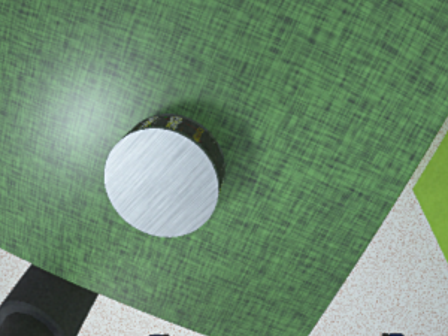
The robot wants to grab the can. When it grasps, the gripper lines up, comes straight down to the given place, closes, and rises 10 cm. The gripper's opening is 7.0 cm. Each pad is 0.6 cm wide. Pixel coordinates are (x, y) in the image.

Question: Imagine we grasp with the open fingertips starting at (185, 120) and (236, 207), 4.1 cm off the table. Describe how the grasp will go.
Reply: The fingers miss it, and close on air.
